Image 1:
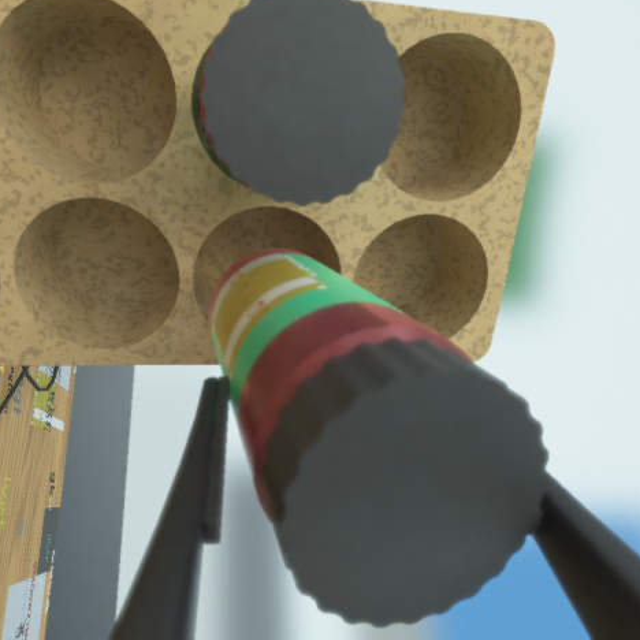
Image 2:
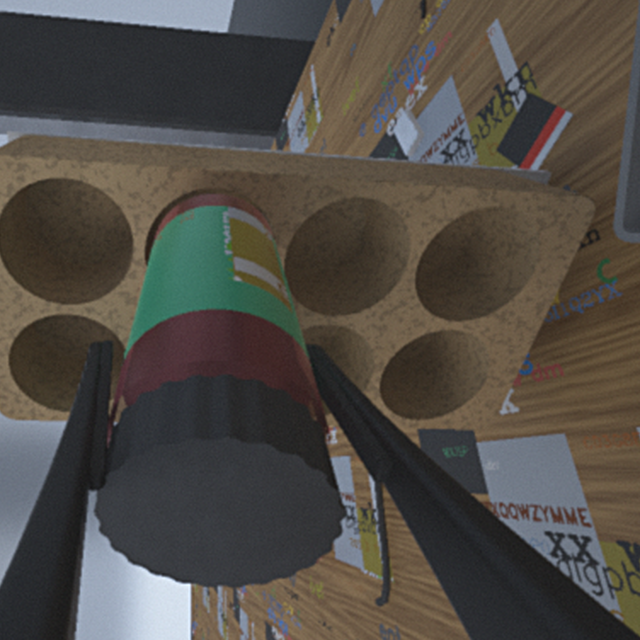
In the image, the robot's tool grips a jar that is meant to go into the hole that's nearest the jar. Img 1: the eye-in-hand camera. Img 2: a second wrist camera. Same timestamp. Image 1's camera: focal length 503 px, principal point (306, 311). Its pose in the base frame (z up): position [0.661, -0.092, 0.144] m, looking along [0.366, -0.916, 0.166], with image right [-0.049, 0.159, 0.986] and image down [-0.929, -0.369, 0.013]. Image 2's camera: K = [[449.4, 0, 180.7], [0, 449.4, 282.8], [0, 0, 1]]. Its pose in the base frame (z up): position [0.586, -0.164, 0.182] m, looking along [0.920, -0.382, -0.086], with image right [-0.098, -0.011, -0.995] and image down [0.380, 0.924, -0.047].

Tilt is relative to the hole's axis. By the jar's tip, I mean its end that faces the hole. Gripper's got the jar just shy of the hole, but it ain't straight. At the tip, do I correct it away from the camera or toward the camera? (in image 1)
Toward

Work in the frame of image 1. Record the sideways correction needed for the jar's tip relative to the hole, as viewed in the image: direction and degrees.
Right, 8°

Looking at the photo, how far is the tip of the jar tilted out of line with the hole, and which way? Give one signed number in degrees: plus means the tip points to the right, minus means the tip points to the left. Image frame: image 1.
-8°

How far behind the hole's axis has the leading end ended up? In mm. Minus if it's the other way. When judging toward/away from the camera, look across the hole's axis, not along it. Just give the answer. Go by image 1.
6.0

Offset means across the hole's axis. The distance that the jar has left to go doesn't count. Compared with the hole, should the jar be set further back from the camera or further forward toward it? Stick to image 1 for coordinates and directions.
Further forward
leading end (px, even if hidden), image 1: (274, 312)
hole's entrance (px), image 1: (268, 281)
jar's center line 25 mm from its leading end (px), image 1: (294, 338)
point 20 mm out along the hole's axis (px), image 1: (274, 302)
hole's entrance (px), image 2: (210, 253)
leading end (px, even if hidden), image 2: (213, 248)
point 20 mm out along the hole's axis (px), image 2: (217, 276)
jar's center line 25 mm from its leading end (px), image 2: (214, 288)
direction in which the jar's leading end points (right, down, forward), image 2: [0.06, -0.50, 0.86]
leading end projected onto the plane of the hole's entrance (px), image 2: (209, 237)
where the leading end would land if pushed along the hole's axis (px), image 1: (270, 299)
